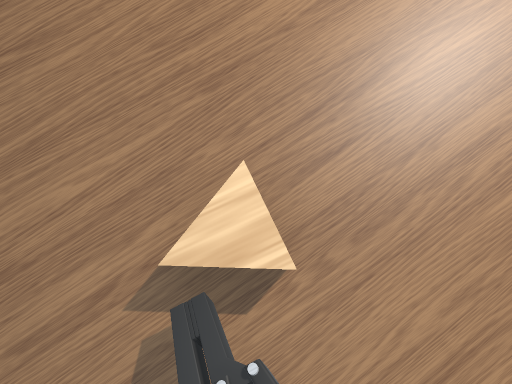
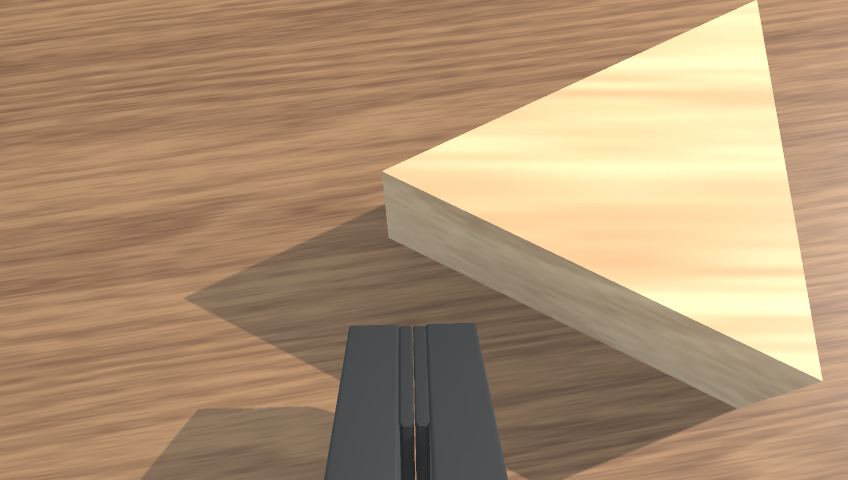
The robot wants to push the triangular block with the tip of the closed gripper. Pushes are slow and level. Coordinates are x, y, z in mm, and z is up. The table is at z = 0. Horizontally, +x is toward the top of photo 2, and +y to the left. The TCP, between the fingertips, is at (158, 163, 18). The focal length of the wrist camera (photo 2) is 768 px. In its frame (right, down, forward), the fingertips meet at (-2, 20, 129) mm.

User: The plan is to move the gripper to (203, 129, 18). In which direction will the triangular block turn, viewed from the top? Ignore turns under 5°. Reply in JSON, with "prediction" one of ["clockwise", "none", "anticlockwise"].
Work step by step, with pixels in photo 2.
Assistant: The push goes from (413, 357) to (594, 117).
In photo 2, it goes mostly up.
The center of mass is at (626, 209). Projected to the push's height, it's at (630, 204).
The push's line passes left of the center of mass.
Pushing up, left of the center of mass, turns it clockwise.
Answer: {"prediction": "clockwise"}
